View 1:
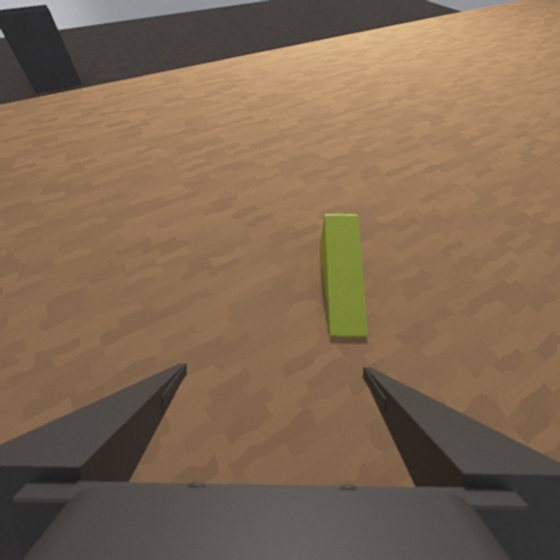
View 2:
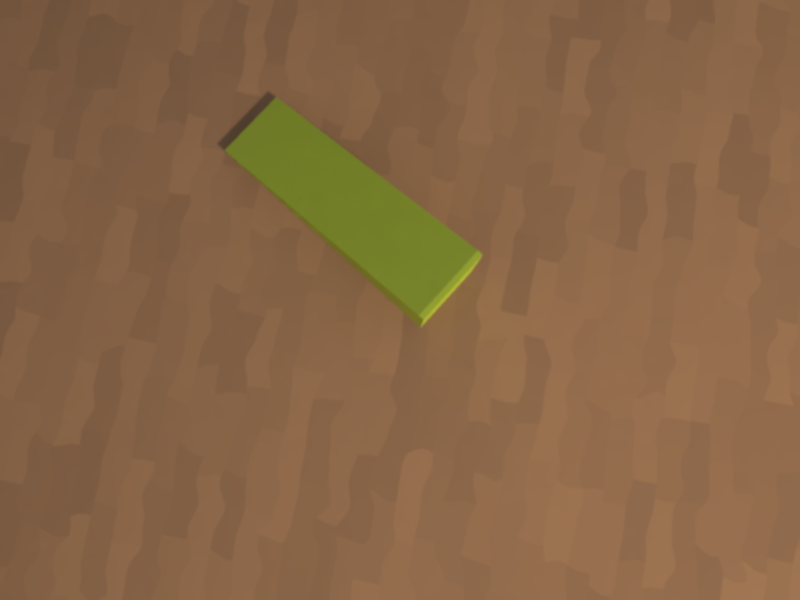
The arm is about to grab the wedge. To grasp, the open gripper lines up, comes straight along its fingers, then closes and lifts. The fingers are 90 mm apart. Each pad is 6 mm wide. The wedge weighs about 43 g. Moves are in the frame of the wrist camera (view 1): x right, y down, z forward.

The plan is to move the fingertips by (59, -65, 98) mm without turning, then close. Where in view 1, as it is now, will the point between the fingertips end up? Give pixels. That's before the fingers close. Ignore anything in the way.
(349, 257)

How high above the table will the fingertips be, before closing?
14 mm

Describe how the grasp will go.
It's held firmly, and lifts cleanly.

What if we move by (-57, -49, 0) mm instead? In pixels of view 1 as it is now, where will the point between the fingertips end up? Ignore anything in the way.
(163, 273)

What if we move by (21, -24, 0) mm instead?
(315, 324)

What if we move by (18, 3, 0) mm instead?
(311, 376)

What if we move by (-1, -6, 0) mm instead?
(272, 359)

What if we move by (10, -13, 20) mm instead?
(293, 337)

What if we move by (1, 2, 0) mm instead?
(277, 374)

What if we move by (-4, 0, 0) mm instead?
(267, 370)

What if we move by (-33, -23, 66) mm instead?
(230, 312)
